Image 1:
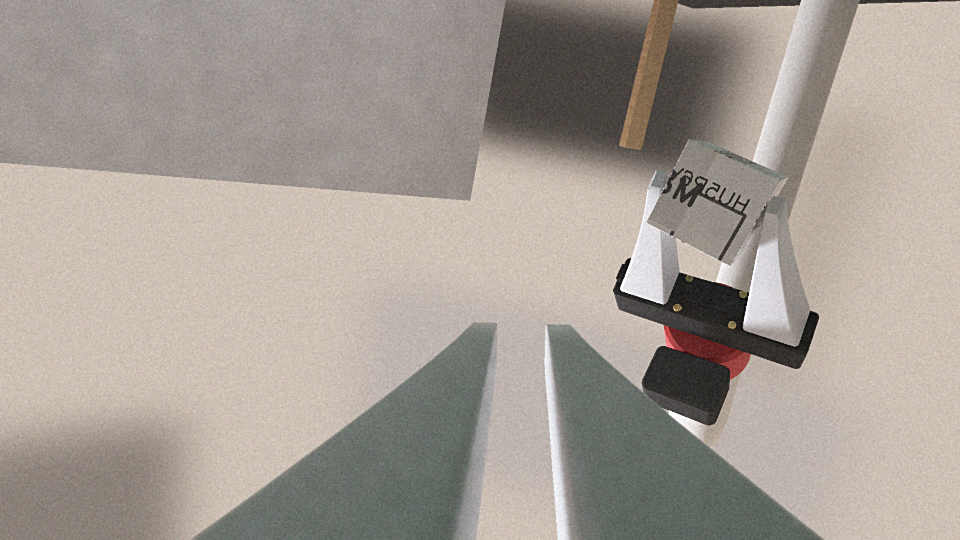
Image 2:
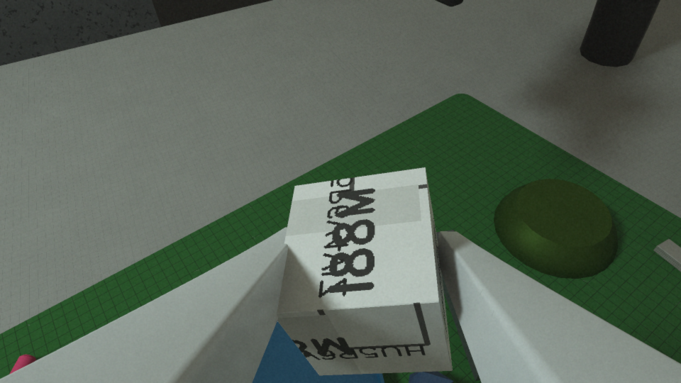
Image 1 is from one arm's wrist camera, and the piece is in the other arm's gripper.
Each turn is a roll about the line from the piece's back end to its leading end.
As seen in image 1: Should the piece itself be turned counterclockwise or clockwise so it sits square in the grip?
Counterclockwise

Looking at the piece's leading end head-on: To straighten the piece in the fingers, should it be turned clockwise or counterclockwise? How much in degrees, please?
13° counterclockwise

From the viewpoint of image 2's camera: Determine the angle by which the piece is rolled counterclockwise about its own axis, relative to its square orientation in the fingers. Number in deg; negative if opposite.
13

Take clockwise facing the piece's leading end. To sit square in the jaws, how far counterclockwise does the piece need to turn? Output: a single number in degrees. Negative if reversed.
13
